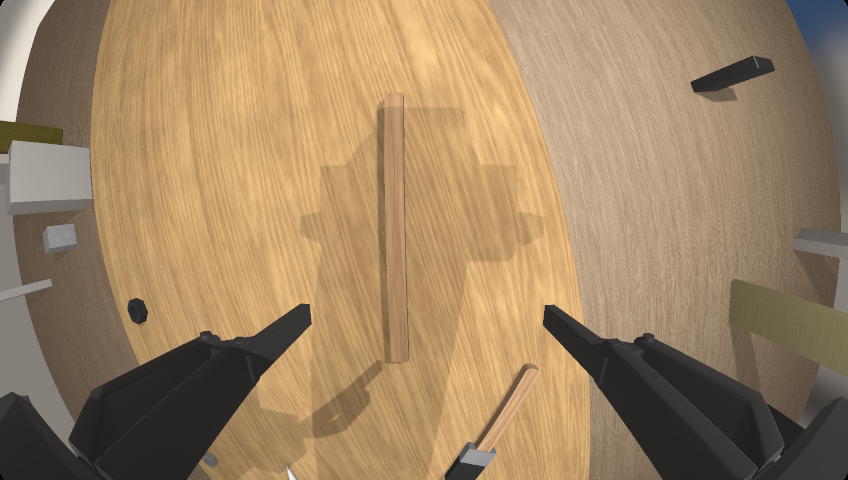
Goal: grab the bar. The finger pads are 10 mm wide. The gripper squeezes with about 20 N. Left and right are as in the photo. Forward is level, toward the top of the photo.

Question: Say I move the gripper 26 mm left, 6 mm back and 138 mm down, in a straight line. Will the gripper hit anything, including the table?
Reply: No
